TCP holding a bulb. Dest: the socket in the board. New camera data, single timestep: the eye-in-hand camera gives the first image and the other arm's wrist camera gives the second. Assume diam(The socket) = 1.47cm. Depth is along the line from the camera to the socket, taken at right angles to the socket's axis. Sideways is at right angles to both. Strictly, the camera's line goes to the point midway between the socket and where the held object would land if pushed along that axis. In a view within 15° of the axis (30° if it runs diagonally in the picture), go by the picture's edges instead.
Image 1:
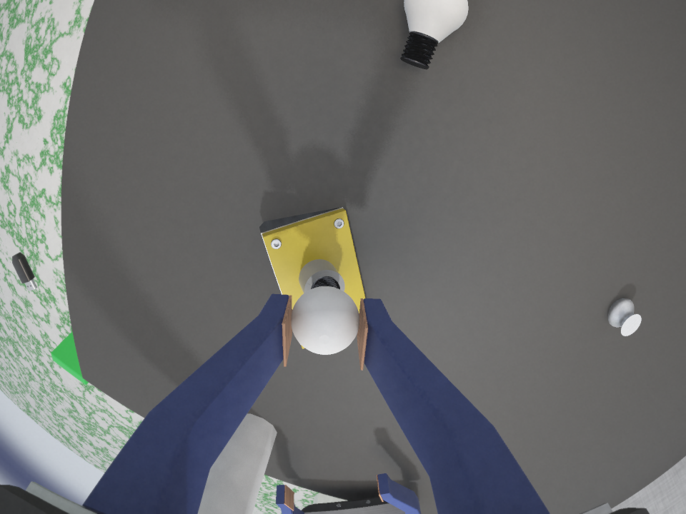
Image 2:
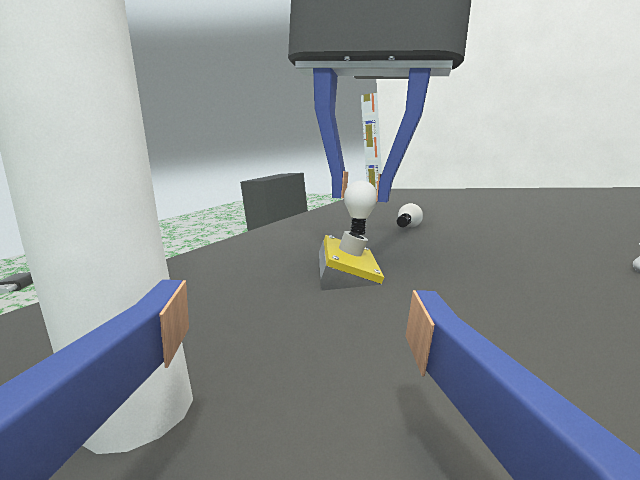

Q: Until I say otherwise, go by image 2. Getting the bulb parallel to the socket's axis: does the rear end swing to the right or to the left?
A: Right
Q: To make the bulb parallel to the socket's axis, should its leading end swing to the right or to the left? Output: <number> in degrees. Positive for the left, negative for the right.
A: +16.0
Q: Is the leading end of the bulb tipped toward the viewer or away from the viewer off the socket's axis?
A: Toward
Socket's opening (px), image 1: [324, 289]
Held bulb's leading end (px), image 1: [326, 288]
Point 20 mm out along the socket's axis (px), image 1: [335, 308]
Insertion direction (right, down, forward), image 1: [-0.30, -0.35, 0.89]
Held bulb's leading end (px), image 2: [357, 233]
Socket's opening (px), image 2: [356, 235]
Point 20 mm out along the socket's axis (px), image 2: [364, 214]
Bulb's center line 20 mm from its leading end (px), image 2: [359, 210]
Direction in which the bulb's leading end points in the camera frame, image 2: [-0.07, 0.98, 0.17]
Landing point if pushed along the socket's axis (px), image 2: [356, 235]
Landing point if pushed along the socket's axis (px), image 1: [325, 286]
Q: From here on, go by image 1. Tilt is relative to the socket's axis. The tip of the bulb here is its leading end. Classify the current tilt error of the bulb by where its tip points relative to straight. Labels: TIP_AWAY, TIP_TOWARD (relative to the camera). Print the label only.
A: TIP_AWAY
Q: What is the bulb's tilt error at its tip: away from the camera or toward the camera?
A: The tip is off by 8.3° away from the camera.
